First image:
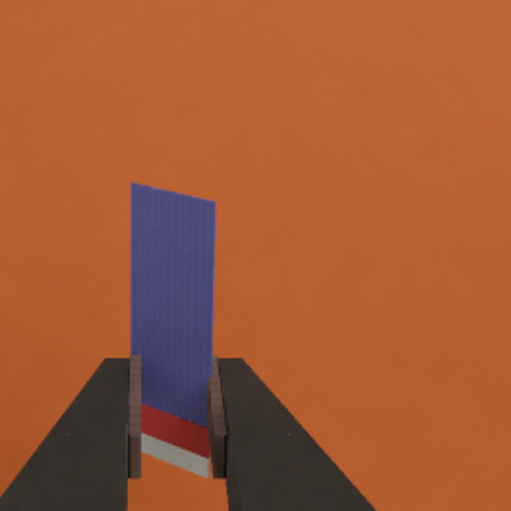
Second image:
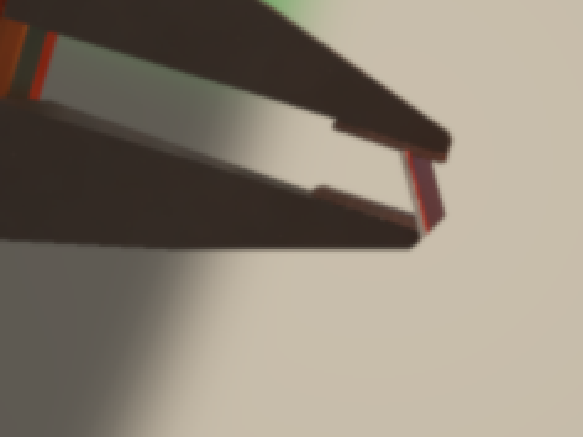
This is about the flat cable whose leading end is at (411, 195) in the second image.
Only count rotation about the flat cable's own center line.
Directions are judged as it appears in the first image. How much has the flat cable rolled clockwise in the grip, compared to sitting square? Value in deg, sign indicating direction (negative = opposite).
+32

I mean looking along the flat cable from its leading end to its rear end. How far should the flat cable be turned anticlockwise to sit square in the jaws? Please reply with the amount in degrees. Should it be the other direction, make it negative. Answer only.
-32

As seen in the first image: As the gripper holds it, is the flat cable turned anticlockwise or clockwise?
Clockwise
